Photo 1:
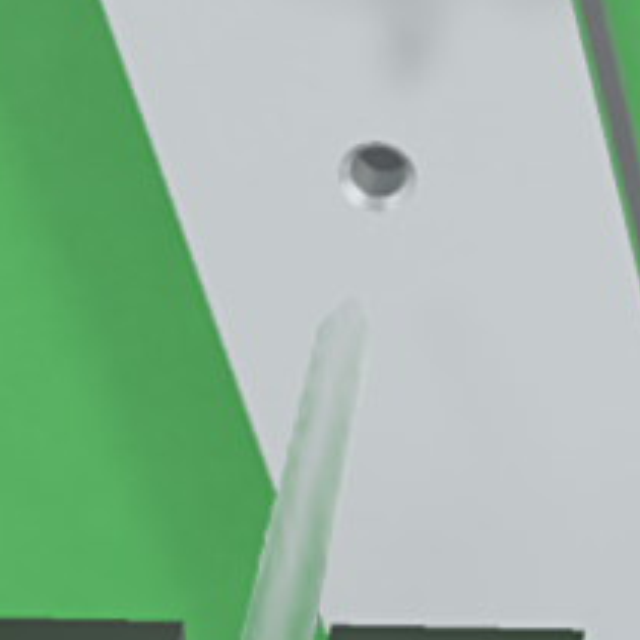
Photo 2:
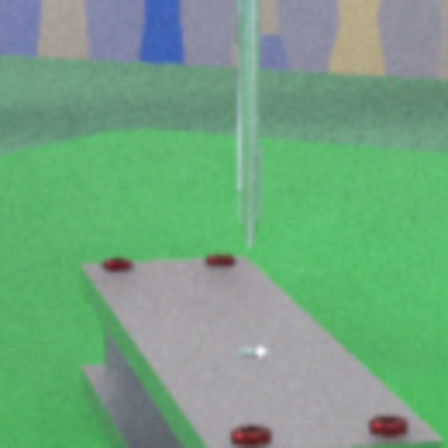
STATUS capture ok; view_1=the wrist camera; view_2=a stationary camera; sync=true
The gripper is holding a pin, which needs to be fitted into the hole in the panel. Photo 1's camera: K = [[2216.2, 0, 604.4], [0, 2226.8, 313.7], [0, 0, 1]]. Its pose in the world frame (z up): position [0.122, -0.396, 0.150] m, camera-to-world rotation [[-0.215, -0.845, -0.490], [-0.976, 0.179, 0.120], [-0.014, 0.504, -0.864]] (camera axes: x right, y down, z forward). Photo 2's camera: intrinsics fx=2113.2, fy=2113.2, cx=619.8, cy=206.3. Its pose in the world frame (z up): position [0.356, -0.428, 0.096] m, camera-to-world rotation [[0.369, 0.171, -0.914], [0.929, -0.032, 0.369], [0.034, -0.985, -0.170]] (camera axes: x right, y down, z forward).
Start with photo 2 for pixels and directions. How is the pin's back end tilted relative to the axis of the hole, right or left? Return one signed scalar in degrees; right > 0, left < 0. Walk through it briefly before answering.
Tip at (250, 246)
30 mm back along its center line: (248, 36)
If it were straight, that would be at (251, 35)
The difference has a component of 3.1 px left
At about 7.28 px/mm, that's 3.1 / 7.28 = 0.4 mm
Its back end leans asin(0.4 / 30) = 1° that way, so its tip points right
=> -1
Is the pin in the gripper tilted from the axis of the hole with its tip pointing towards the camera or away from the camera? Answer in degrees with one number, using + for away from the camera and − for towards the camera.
3
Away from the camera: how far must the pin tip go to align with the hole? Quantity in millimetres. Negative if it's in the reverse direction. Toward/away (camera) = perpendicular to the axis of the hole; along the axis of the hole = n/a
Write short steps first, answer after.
Photo 2: tip at (250, 246), hole at (250, 352)
Photo 1: tip at (352, 299), hole at (377, 177)
Let g be the gap along the axis, d the offset away from photo 2's camera, and s the offset to the right in photo 2
s ≈ -0.1 mm
In photo 2 it looks 15.0 mm out along the axis: 0.97 g + 0.24 d = 15.0
In photo 1 it looks 7.3 mm out along the axis: 0.46 g + 0.86 d + 0.23 s = 7.3
Solving: g = 15.4 mm, d = 0.3 mm
=> -0.3
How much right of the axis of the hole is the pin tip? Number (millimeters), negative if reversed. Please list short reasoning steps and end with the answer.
Tip at (250, 246), hole at (250, 352)
Gap along the axis ≈ 15.4 mm
Pushed straight in, it lands at (250, 351)
Its miss has a component of 0.7 px left
Scale that way ≈ 7.08 px/mm
Offset = 0.7 / 7.08 = 0.1 mm
=> -0.1
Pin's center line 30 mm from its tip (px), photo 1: (287, 594)
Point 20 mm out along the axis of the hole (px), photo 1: (341, 336)
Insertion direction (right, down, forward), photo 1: [0.01, -0.50, 0.86]
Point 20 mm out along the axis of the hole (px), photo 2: (251, 214)
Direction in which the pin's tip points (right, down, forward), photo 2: [-0.03, 0.98, 0.22]
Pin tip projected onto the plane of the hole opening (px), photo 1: (379, 180)
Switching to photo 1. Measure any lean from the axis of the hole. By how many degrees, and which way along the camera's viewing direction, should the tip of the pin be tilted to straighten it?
3° toward the camera
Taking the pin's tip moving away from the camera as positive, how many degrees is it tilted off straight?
3°
